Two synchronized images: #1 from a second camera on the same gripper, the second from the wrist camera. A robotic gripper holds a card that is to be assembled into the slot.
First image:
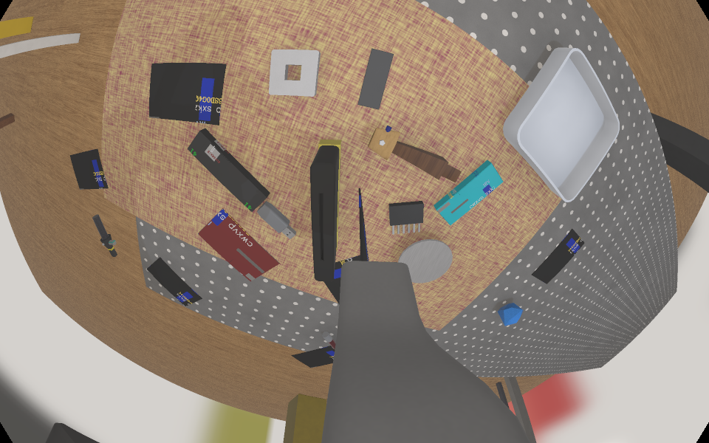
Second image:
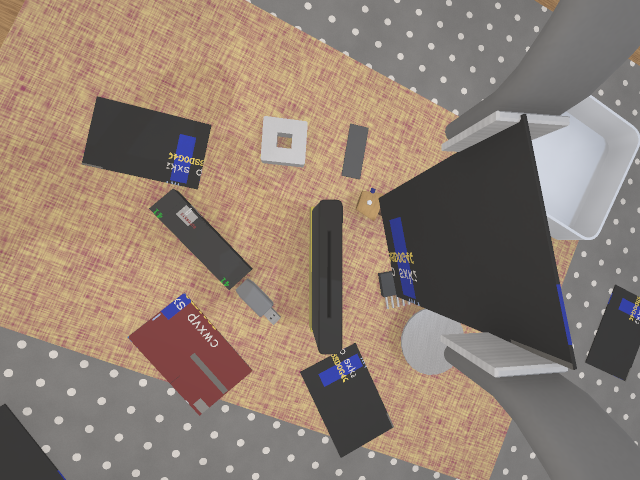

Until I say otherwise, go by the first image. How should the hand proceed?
Tilt the card's tail end 2.7 deg further from the camera, pivoting on its leading end. Twist it 10.2 deg clockwise, as seen from its tail end. Move the card 26.7 mm to the left and 19.3 mm further from the camera. Then push it straight in.
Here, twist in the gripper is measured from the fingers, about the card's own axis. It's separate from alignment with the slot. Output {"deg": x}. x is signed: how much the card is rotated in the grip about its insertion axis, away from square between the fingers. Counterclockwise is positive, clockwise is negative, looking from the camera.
{"deg": 10.2}
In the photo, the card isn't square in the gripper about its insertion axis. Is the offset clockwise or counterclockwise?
Counterclockwise
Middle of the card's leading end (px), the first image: (364, 233)
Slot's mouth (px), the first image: (321, 229)
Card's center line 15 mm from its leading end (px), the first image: (365, 249)
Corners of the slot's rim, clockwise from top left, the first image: (319, 194), (322, 194), (323, 259), (320, 259)
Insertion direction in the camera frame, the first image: [0.00, -0.53, 0.85]
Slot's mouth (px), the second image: (329, 274)
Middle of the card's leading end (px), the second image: (388, 247)
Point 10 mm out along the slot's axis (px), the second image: (332, 276)
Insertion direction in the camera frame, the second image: [-0.13, 0.00, 0.99]
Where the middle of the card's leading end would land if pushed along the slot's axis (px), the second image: (370, 245)
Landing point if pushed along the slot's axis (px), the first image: (363, 208)
